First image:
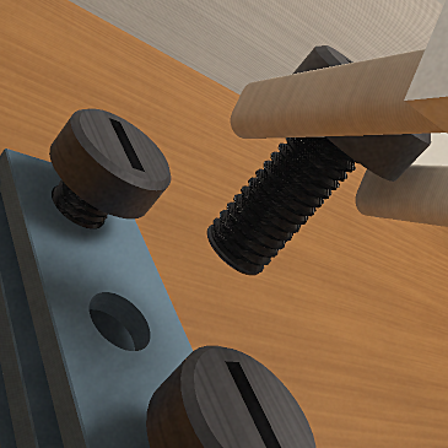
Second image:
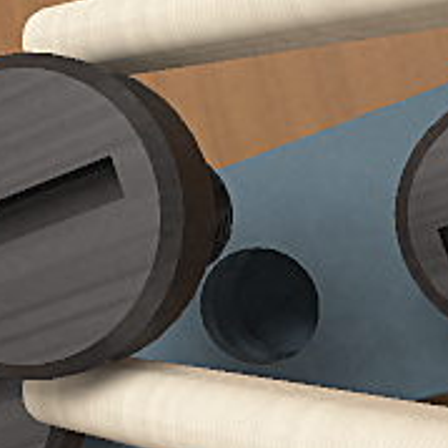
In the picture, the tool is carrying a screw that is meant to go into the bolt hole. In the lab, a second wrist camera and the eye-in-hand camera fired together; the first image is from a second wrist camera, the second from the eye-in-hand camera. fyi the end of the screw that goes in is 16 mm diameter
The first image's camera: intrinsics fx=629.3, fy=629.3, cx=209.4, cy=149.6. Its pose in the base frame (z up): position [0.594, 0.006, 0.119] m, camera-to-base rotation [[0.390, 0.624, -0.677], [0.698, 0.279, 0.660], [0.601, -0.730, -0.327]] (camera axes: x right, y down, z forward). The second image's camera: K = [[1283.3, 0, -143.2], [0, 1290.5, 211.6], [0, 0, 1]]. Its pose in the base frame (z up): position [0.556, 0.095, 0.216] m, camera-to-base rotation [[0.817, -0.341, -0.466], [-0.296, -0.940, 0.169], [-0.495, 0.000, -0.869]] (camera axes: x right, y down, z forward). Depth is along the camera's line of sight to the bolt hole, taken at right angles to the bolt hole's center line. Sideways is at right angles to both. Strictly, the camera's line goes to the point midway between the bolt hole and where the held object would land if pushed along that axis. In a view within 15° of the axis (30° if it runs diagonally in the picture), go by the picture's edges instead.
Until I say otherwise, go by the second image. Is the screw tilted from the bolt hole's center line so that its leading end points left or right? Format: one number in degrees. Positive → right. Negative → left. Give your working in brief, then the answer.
Leading end at (171, 215)
30 mm back along its center line: (85, 215)
If it were straight, that would be at (89, 215)
The difference has a component of 4.1 px left
At about 9.2 px/mm, that's 4.1 / 9.2 = 0.4 mm
Its back end leans asin(0.4 / 30) = 1° that way, so its leading end points right
Answer: 1

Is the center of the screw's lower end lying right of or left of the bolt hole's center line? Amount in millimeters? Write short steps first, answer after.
Leading end at (171, 215), bolt hole at (258, 306)
Gap along the axis ≈ 26.6 mm
Pushed straight in, it lands at (224, 214)
Its miss has a component of 34.1 px left
Scale that way ≈ 7.19 px/mm
Offset = 34.1 / 7.19 = 4.7 mm
Answer: Left, 4.7 mm

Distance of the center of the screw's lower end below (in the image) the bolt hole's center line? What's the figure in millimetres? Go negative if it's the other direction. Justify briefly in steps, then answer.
Leading end at (171, 215), bolt hole at (258, 306)
Gap along the axis ≈ 26.6 mm
Pushed straight in, it lands at (224, 214)
Its miss has a component of 90.6 px up in the image
Scale that way ≈ 7.11 px/mm
Offset = 90.6 / 7.11 = 12.7 mm
Answer: -12.7

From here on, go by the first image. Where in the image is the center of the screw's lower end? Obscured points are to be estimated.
(232, 251)

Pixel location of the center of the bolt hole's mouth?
(120, 320)

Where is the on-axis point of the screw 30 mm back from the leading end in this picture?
(319, 153)

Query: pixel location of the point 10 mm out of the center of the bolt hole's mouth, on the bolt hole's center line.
(145, 291)

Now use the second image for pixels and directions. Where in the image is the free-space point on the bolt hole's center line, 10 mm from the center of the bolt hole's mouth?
(241, 310)

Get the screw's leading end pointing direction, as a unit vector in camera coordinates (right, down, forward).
[0.51, 0.00, 0.86]

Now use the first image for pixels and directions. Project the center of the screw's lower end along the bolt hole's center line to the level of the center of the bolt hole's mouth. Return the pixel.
(164, 325)
